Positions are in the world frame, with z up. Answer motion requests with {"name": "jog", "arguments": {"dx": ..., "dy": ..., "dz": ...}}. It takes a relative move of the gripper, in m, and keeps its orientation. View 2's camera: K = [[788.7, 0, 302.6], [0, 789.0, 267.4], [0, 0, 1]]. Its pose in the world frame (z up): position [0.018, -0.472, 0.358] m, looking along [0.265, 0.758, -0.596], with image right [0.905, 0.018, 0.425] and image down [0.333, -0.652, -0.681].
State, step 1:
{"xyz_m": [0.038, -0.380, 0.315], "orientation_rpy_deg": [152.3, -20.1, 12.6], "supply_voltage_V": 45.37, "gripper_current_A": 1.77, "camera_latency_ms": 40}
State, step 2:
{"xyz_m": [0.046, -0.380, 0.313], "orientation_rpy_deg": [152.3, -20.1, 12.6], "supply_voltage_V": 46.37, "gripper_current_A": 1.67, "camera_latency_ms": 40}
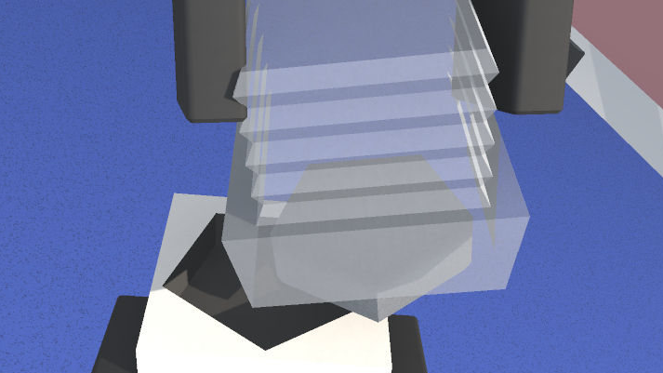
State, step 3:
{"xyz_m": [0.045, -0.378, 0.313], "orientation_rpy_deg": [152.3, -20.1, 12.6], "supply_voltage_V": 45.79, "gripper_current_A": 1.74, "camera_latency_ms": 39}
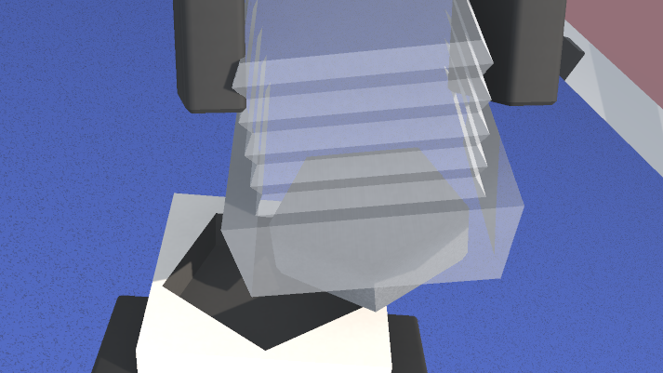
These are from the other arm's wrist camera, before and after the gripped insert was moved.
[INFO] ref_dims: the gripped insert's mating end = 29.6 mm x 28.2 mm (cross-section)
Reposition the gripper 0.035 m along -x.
{"name": "jog", "arguments": {"dx": -0.035, "dy": 0.000, "dz": 0.000}}

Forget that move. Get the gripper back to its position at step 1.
{"name": "jog", "arguments": {"dx": -0.007, "dy": -0.002, "dz": 0.002}}
